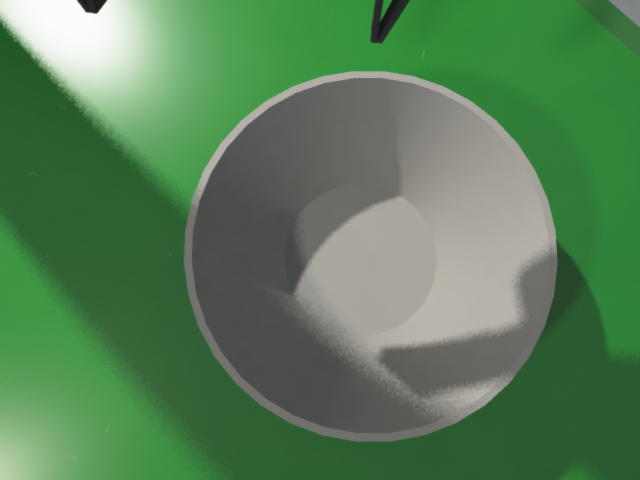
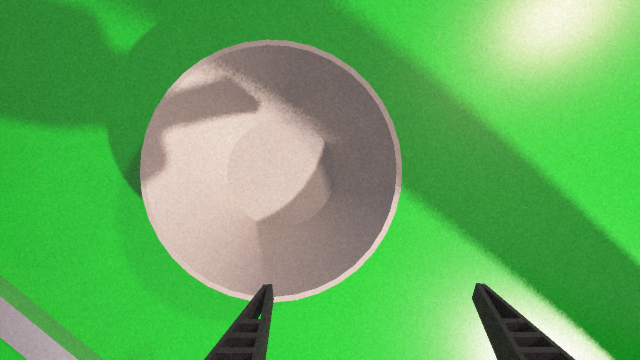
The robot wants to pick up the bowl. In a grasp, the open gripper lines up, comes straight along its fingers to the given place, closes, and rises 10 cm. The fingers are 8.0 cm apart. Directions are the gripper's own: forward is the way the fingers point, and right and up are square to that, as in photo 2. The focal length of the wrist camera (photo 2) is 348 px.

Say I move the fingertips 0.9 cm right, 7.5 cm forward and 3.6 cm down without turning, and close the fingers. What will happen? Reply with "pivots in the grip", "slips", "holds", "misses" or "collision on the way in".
slips

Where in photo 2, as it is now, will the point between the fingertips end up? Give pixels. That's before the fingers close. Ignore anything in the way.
[368, 240]

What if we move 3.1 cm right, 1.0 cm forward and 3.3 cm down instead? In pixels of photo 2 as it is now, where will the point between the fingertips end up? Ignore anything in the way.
[431, 325]

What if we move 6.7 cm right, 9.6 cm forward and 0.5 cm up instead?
[460, 168]

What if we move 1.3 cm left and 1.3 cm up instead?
[341, 266]
